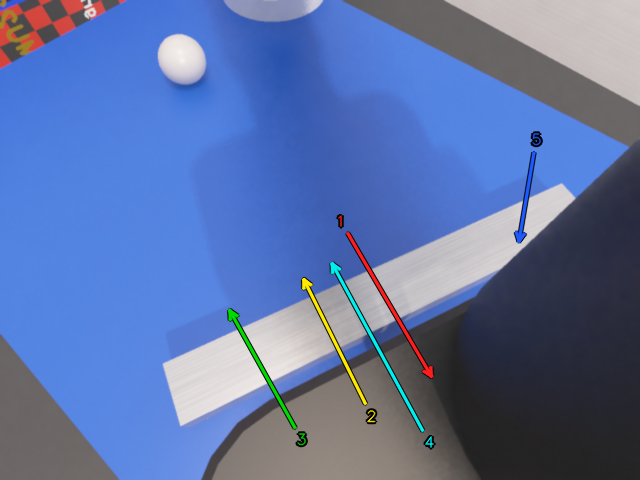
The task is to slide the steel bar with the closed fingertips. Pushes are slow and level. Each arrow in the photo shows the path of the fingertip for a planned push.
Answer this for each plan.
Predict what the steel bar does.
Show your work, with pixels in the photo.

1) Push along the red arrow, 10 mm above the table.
Center of mass: (398, 290)
Path: (347, 233) to (431, 376)
Looking along the push, its line passes 9 mm right of the center of mass.
Pushing on the right turns it counterclockwise.
Answer: It slides, and turns counterclockwise by about 25° (seen from above).
